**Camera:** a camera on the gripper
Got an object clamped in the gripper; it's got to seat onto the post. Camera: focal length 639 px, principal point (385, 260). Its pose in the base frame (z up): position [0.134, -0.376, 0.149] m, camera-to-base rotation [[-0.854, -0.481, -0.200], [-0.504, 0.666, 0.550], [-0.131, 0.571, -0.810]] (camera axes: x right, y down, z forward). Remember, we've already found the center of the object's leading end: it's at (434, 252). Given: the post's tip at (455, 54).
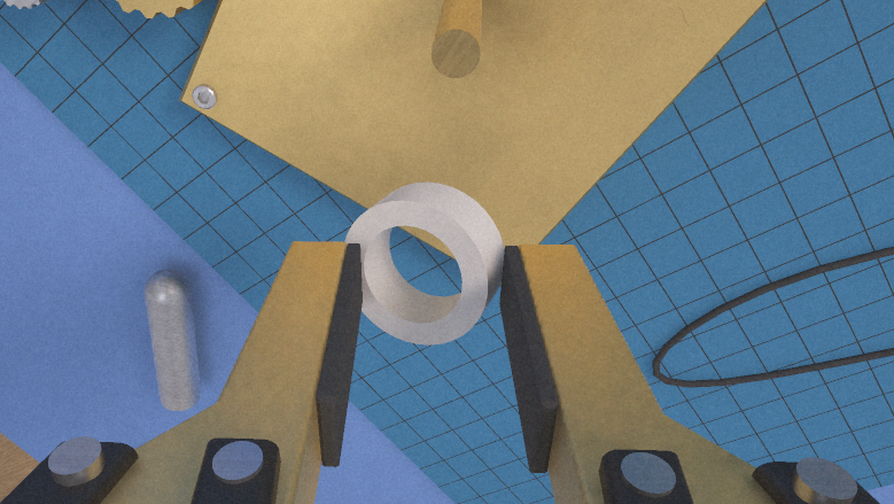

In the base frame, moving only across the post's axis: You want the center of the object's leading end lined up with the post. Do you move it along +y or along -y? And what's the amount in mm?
-y, 27.7 mm
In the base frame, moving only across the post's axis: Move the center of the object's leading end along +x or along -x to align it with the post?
+x
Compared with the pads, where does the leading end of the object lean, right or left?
Right
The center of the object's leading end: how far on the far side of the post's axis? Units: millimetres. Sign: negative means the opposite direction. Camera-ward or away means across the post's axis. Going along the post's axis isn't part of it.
31.3
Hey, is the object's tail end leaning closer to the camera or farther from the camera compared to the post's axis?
Closer
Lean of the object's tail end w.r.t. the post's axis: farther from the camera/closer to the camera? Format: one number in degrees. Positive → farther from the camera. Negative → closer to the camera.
-7.8
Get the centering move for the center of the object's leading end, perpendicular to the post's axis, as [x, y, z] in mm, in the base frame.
[14.7, -27.7, 0.0]
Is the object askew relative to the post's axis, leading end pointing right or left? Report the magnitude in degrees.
Right, 18.3 degrees
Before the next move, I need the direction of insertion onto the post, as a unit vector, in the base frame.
[0.00, 0.00, -1.00]
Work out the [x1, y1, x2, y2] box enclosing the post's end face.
[431, 29, 480, 78]
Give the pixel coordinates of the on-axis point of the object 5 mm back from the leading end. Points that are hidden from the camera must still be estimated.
(422, 264)
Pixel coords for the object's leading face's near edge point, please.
(446, 184)
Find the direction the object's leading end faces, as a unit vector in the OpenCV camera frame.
[0.43, -0.39, 0.82]
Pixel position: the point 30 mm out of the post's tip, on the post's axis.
(443, 143)
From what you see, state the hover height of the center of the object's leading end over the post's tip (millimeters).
4.4 mm
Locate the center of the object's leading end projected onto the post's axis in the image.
(454, 64)
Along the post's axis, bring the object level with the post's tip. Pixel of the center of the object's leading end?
(435, 237)
